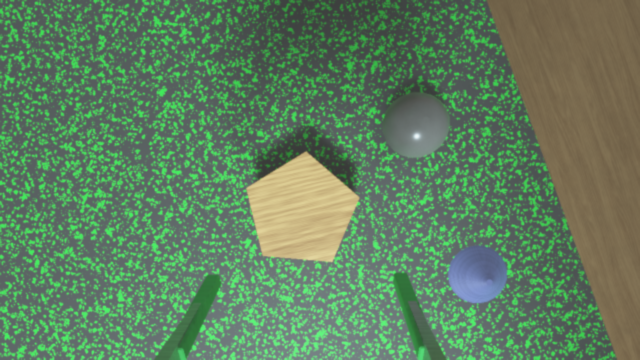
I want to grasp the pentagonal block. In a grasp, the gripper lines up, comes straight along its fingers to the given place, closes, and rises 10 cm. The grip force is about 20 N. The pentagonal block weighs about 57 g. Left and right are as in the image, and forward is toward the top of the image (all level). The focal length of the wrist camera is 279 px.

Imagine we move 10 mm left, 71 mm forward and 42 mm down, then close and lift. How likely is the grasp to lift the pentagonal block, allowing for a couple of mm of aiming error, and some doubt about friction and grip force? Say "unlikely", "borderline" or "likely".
unlikely

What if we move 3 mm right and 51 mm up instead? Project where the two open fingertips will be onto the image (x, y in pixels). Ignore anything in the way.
(172, 340) and (442, 339)

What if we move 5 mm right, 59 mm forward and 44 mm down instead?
(252, 164) and (385, 162)
